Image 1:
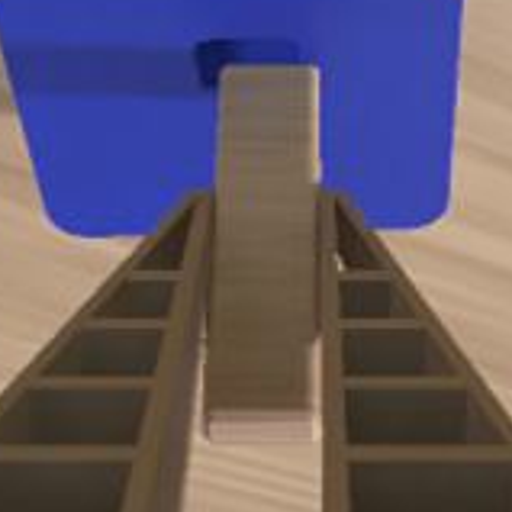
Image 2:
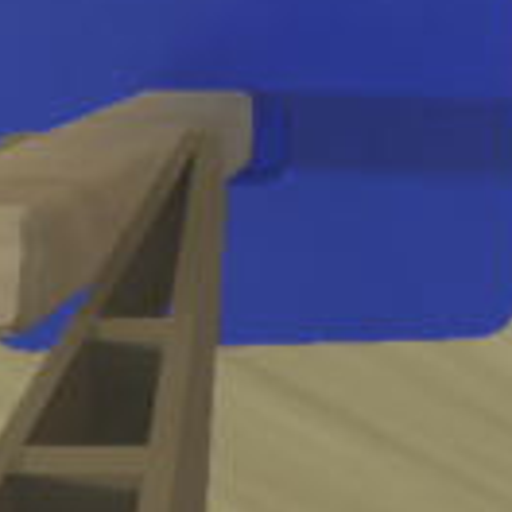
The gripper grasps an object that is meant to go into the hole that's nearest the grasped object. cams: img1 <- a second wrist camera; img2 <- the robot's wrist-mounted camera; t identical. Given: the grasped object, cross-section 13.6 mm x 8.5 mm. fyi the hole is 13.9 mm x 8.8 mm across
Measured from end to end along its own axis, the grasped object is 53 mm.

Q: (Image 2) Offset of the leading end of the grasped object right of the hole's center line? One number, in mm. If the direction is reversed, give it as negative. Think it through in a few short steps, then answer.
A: Tip at (195, 128), hole at (227, 144)
Gap along the axis ≈ 0.7 mm
Pushed straight in, it lands at (197, 125)
Its miss has a component of 29.8 px left
Scale that way ≈ 8.61 px/mm
Offset = 29.8 / 8.61 = 3.5 mm
Answer: -3.5
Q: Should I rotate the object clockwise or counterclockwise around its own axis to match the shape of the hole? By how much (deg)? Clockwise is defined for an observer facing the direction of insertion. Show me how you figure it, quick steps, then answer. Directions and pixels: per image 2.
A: Across its tip, its midline runs from (193, 158) to (196, 98)
Matched to the hole, that would run from (194, 158) to (195, 98)
So it's rolled about 2° clockwise
Answer: counterclockwise, 2°
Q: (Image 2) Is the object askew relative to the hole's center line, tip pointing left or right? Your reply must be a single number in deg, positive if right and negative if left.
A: 0
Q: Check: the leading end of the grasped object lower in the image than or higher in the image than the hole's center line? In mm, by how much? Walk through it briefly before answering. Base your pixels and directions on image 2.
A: Tip at (195, 128), hole at (227, 144)
Gap along the axis ≈ 0.7 mm
Pushed straight in, it lands at (197, 125)
Its miss has a component of 18.2 px up in the image
Scale that way ≈ 8.63 px/mm
Offset = 18.2 / 8.63 = 2.1 mm
Answer: higher, 2.1 mm
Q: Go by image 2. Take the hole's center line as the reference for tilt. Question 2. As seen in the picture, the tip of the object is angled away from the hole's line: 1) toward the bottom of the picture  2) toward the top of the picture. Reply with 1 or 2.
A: 1
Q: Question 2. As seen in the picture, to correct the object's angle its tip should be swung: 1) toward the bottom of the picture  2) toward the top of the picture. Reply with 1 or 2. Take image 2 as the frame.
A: 2
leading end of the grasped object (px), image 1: (270, 80)
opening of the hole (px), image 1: (245, 65)
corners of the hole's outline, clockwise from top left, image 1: (193, 42), (294, 39), (296, 87), (199, 90)
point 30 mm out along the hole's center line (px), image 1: (237, 221)
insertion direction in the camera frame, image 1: [-0.01, -0.69, 0.72]
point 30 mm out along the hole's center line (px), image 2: (120, 268)
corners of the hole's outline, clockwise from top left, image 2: (166, 108), (285, 104), (288, 180), (168, 183)
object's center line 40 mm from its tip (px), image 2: (28, 222)
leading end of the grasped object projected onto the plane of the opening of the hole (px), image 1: (270, 76)
